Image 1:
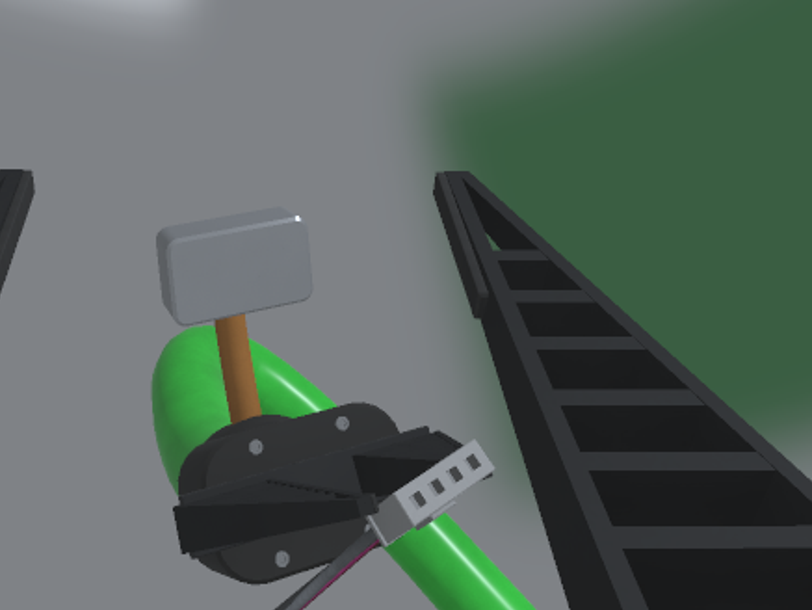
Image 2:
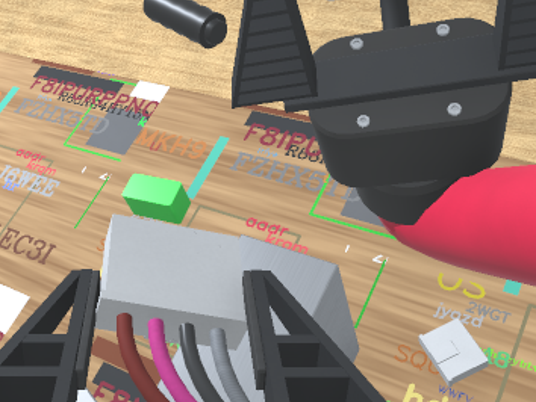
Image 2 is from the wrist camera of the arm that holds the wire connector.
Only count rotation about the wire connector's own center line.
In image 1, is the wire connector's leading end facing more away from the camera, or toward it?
Toward

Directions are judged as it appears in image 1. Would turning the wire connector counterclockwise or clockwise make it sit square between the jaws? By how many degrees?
Clockwise, 14 degrees
